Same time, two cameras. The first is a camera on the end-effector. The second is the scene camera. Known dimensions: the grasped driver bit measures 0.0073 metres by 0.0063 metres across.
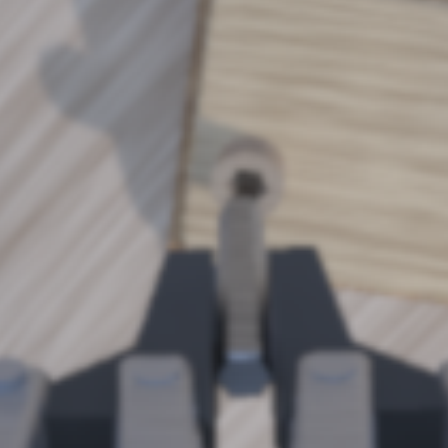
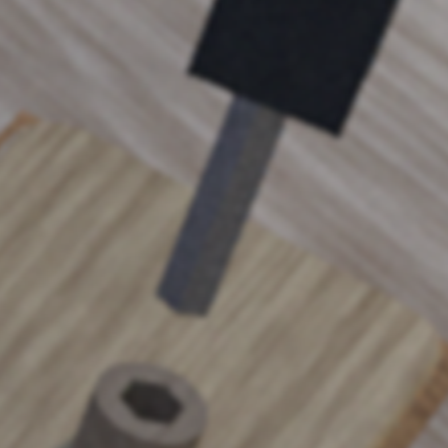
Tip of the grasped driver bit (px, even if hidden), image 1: [240, 213]
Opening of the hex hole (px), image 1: [247, 187]
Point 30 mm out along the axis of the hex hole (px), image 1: [231, 258]
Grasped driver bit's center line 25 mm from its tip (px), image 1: [242, 279]
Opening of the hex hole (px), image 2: [151, 402]
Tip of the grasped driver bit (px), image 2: [183, 300]
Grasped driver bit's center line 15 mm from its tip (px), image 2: [226, 192]
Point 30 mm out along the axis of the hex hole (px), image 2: [233, 201]
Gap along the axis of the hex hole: 14.8 mm
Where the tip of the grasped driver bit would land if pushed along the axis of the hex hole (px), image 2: [144, 398]
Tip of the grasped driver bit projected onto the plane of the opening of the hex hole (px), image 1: [247, 182]

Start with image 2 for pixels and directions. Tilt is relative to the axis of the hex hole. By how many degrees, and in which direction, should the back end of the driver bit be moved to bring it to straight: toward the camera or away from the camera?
5°, toward the camera

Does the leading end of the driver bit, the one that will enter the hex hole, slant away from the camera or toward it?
toward

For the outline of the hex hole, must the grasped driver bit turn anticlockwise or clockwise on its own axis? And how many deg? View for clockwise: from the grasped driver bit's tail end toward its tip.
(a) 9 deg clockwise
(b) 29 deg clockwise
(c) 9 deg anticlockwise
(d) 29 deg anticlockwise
a

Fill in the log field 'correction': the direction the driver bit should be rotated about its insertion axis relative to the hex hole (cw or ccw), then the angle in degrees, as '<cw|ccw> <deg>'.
cw 9
